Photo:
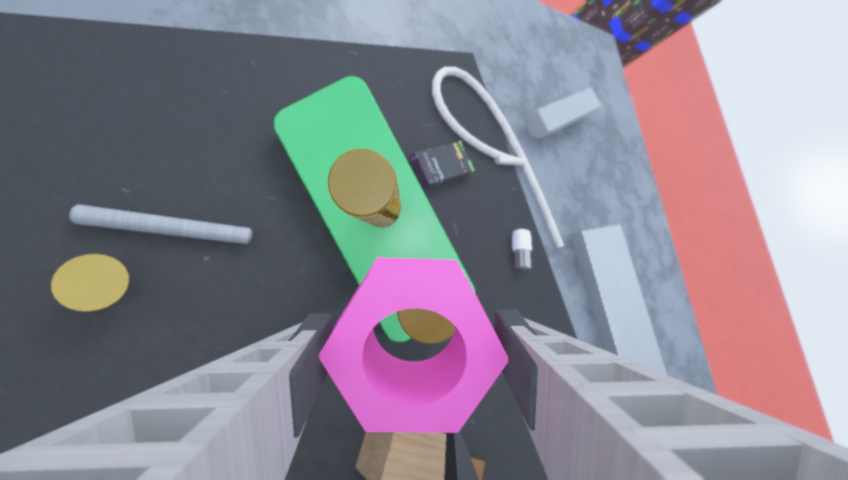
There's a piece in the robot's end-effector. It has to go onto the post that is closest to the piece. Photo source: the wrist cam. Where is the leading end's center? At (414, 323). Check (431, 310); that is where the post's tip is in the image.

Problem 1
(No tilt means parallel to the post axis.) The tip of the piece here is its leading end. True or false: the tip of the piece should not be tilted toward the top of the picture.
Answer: True
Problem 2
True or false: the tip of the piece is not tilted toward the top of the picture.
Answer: False
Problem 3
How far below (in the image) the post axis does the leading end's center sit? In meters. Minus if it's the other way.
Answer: 0.000
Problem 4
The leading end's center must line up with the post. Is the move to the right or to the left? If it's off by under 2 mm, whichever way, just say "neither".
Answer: right
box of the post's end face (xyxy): [399, 279, 462, 342]
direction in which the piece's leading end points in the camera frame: [-0.03, -0.17, 0.99]
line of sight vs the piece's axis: 23 deg
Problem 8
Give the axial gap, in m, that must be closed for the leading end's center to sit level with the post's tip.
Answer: Hard to tell when looking along the axis: roughly 0.011 to 0.024 m. A look from the side would settle it.
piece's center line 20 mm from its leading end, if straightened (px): (416, 344)
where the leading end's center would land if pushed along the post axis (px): (413, 311)
